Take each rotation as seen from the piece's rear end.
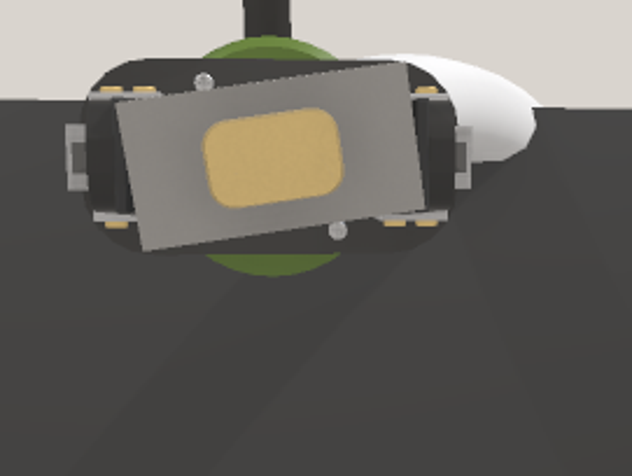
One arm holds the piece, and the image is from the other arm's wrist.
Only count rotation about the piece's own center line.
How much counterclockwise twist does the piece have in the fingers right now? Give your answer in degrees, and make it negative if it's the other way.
-8
